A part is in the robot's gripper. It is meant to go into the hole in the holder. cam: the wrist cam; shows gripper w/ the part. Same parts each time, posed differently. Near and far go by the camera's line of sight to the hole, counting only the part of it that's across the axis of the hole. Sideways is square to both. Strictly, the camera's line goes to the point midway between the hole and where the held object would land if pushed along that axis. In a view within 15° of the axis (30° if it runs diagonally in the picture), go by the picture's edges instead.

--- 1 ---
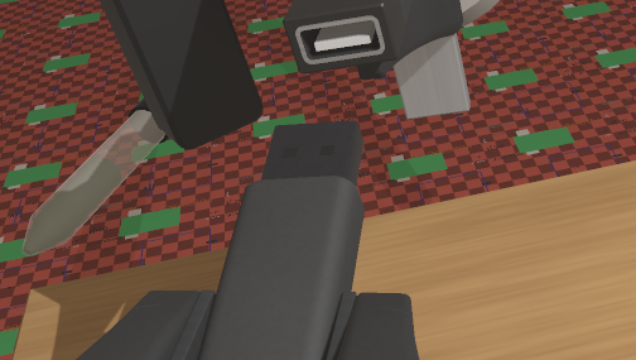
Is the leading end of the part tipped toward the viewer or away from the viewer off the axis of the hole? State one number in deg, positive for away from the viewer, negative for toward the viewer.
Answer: -15
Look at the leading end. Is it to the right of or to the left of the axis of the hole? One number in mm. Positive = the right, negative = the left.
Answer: 2.1
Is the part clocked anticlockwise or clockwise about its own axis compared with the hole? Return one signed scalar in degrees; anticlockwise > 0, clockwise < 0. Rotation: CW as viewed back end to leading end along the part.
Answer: -3
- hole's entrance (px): [340, 40]
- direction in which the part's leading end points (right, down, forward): [0.05, -0.82, 0.57]
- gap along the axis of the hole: 28.0 mm

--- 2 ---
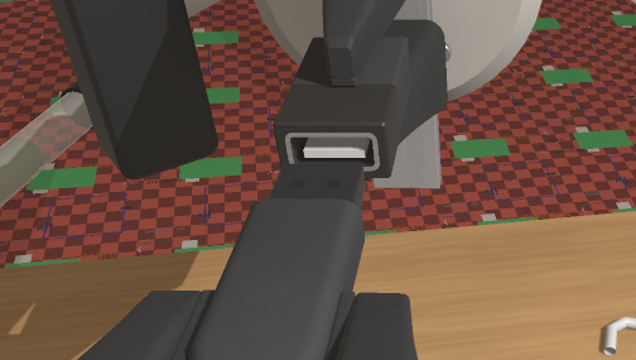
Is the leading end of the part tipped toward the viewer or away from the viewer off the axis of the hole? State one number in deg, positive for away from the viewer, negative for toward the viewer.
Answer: 0
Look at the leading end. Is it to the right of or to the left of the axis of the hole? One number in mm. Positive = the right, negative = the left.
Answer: 0.0
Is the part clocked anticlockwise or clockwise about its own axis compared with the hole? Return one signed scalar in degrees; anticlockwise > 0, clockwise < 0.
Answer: 0
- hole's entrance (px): [332, 151]
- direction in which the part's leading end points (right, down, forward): [0.04, -0.63, 0.77]
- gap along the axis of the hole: 6.9 mm

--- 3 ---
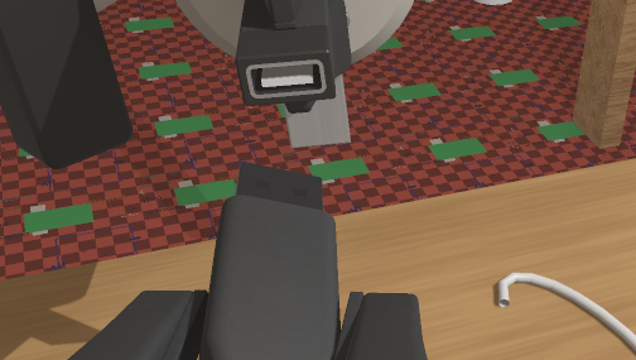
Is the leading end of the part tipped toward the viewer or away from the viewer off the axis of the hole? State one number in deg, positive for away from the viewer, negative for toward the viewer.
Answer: 0
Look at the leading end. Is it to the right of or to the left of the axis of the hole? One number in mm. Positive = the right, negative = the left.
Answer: -0.4
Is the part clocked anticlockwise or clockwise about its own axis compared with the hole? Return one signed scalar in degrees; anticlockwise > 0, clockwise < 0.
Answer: -20
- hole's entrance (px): [286, 79]
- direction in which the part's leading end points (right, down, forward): [-0.16, -0.60, 0.78]
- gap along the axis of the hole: 41.3 mm

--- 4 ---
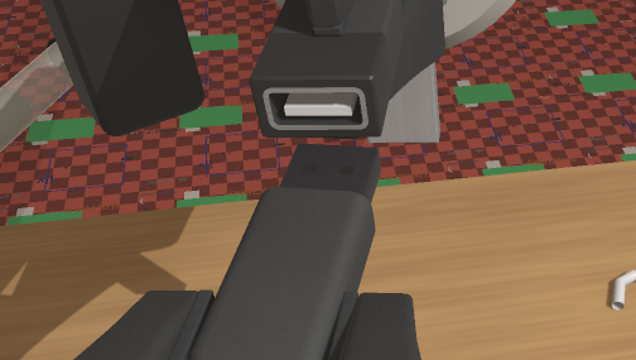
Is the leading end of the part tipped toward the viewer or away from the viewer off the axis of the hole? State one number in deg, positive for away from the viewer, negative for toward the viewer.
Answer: -5
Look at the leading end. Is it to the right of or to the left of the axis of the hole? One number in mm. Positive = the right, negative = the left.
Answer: 5.1
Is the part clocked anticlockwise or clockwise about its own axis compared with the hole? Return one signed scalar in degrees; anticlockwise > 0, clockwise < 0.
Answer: -1
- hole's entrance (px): [316, 109]
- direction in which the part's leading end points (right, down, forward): [0.12, -0.72, 0.69]
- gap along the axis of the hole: 0.7 mm

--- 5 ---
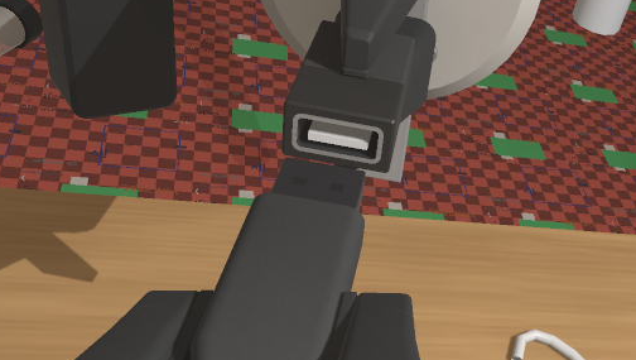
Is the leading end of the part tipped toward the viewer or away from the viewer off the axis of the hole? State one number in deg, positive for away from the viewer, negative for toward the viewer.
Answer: 0
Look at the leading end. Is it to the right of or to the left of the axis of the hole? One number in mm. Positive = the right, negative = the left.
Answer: -0.1
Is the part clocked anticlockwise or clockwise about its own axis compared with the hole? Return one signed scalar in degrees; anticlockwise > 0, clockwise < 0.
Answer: 0
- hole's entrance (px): [337, 139]
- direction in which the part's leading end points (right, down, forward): [0.04, -0.63, 0.77]
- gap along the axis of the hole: 10.8 mm

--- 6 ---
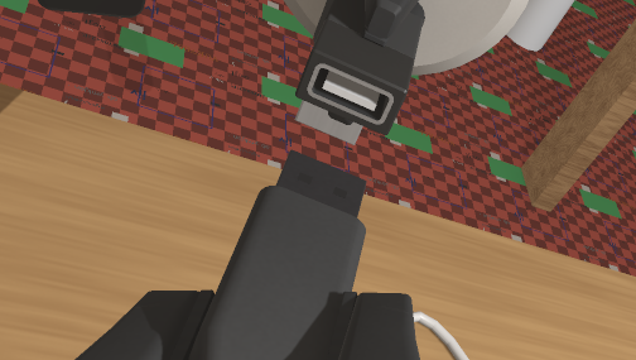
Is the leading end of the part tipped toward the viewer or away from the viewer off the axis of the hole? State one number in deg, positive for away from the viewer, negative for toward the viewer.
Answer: 0
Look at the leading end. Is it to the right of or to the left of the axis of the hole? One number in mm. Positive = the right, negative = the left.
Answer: 0.1
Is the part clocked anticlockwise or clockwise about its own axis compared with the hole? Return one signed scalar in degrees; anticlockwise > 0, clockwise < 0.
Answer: 0
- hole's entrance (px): [350, 94]
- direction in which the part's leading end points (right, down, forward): [0.04, -0.63, 0.77]
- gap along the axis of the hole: 26.0 mm

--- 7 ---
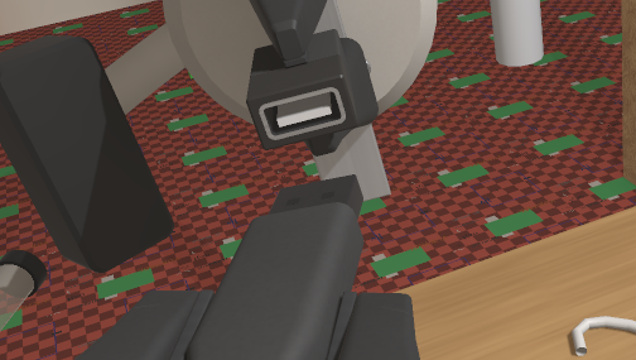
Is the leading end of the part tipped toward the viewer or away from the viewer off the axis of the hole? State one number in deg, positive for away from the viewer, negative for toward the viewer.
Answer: -3
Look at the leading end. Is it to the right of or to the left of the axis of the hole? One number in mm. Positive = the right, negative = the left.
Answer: 2.7
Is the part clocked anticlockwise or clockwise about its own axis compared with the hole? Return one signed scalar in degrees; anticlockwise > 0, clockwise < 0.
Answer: 1
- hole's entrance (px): [302, 113]
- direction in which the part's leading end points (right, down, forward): [0.02, -0.55, 0.84]
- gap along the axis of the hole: 27.3 mm

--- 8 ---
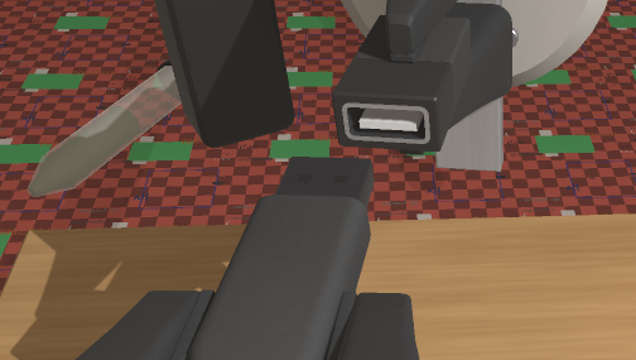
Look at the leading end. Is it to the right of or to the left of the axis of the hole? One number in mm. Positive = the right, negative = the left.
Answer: -4.0
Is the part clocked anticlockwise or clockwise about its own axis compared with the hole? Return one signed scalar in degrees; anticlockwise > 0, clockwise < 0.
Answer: 0
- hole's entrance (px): [386, 123]
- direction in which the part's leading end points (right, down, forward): [0.08, -0.66, 0.75]
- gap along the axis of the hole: 15.8 mm
